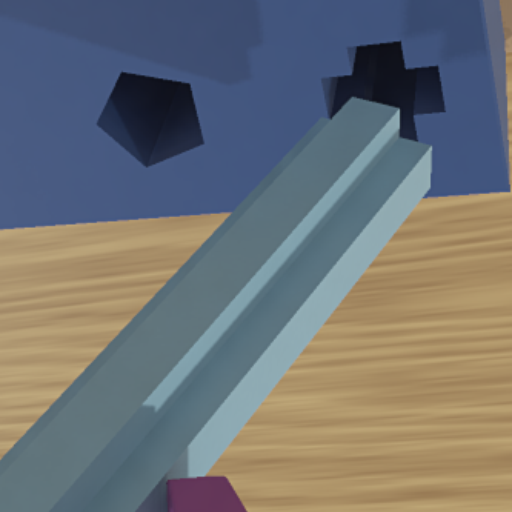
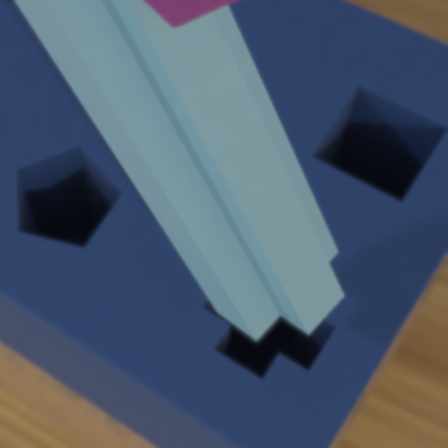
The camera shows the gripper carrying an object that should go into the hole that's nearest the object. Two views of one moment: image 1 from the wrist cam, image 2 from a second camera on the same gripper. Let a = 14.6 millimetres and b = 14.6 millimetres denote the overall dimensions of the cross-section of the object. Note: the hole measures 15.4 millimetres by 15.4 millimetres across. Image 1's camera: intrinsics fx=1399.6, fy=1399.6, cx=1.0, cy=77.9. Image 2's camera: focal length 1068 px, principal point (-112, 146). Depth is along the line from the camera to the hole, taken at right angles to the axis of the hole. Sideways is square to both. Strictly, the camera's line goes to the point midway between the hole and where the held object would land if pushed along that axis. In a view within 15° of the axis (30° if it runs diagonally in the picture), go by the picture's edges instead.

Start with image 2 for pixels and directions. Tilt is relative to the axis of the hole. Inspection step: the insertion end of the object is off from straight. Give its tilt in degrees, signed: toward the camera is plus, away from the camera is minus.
6°

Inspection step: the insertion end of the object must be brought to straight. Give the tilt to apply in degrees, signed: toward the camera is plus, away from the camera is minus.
-6°

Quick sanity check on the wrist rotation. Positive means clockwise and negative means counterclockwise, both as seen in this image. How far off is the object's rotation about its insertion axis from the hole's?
10°

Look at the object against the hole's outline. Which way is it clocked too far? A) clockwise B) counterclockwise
A

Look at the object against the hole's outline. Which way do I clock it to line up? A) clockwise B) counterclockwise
B

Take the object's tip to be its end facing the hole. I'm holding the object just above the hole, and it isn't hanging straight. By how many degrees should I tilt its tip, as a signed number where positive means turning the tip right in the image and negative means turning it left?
-20°

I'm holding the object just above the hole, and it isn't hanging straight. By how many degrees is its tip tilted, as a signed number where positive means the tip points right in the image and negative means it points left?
20°

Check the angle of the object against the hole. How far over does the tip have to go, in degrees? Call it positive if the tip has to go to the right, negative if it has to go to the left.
-20°
